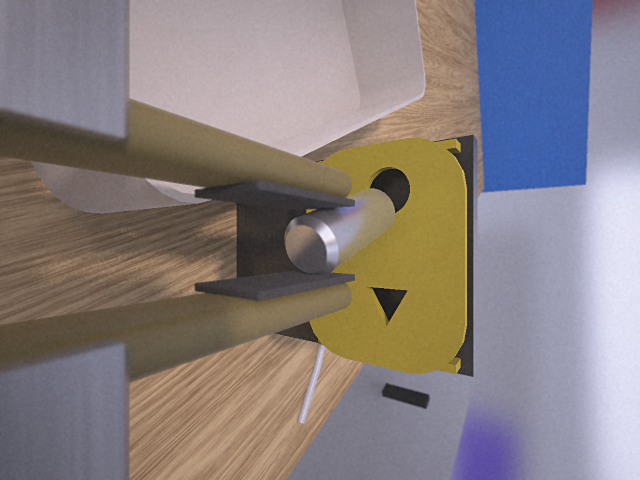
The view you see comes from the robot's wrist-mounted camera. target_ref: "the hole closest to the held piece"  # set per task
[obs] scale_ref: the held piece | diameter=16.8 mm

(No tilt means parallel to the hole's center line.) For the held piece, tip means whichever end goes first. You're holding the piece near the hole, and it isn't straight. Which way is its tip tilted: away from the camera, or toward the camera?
away
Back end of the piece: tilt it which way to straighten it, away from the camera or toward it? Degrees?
Away from the camera, 5°
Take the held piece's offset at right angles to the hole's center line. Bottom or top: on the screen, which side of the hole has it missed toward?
bottom
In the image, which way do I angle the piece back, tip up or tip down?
Tip down
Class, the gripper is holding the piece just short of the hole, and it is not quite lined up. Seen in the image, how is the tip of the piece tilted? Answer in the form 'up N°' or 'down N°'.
up 17°
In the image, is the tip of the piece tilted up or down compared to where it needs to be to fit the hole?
up
